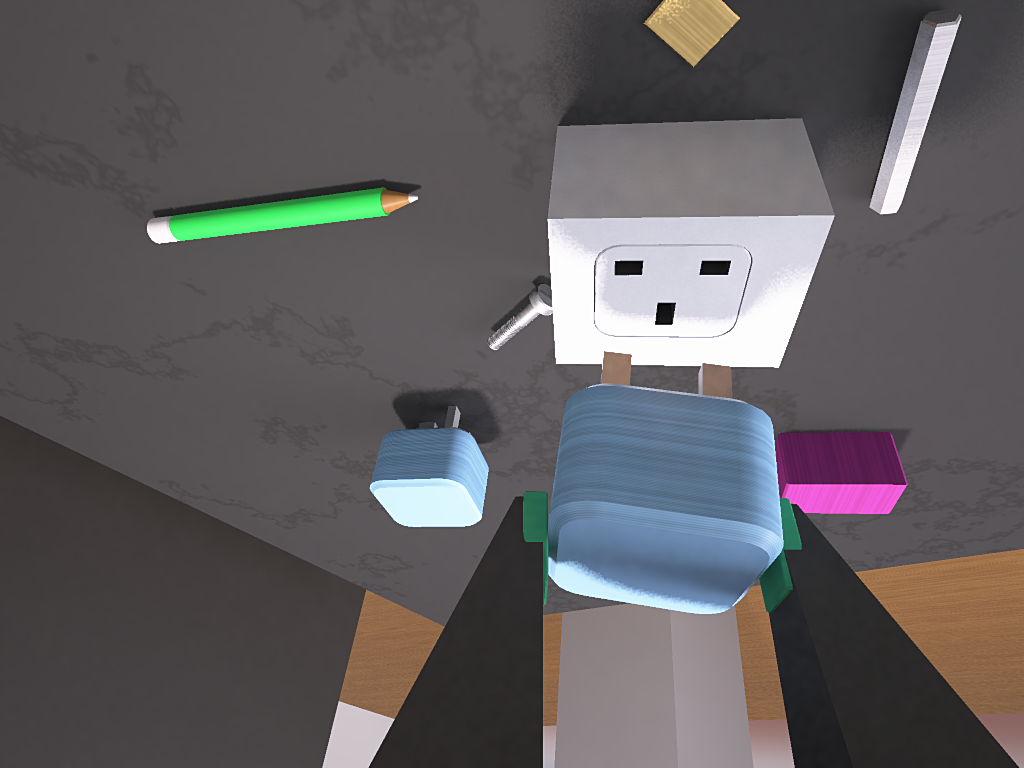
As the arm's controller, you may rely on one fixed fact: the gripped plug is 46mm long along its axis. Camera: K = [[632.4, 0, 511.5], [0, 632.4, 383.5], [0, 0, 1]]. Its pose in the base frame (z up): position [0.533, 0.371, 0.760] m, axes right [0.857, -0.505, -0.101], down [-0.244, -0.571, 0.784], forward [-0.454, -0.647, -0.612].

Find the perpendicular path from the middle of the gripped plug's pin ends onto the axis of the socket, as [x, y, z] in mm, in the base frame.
[3.3, -2.2, 0.0]
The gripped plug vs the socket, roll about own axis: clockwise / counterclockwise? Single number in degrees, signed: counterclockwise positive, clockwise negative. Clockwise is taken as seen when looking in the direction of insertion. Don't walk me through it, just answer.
-5
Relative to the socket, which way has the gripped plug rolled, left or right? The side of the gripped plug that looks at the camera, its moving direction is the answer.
Right
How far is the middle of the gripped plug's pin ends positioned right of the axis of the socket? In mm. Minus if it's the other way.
-3.8
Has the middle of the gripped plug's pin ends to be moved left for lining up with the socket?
No
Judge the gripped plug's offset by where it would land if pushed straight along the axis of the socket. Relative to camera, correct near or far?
Far
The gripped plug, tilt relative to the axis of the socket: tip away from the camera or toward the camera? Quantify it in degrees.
0°
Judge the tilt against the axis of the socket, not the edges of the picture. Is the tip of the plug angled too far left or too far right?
Too far right
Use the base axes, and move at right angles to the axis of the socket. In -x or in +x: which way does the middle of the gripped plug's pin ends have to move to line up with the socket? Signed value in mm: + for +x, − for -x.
3.3
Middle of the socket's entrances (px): (667, 294)
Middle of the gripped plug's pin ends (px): (658, 387)
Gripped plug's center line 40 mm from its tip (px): (651, 542)
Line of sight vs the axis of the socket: 44°
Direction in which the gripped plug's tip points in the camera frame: [0.17, -0.79, 0.59]
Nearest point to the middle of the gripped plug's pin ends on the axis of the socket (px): (674, 389)
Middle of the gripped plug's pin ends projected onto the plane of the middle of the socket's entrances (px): (653, 292)
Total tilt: 4°
